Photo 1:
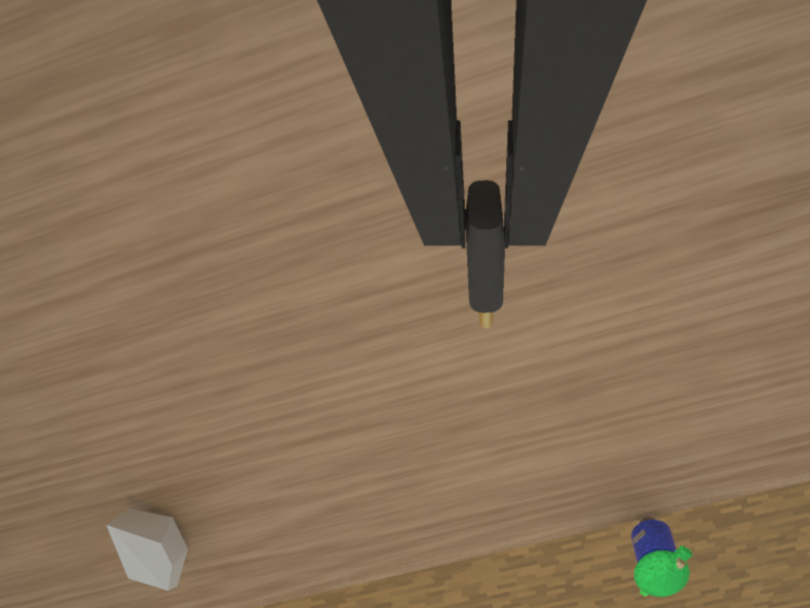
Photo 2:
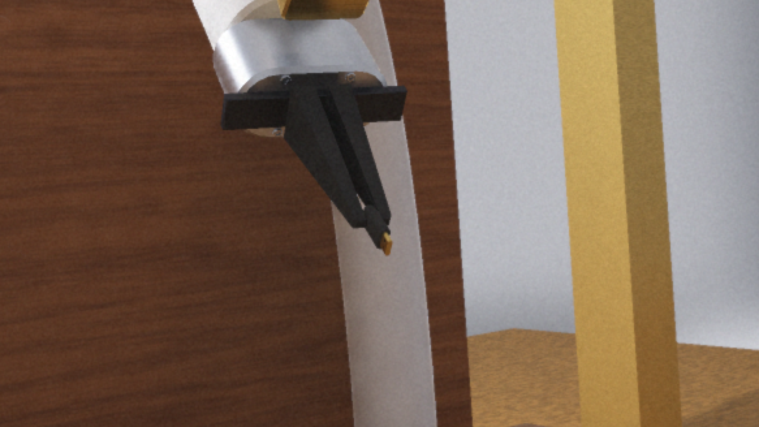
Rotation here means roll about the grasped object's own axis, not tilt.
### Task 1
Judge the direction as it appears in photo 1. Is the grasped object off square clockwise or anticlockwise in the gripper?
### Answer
anticlockwise
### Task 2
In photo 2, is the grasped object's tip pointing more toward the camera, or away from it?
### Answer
toward
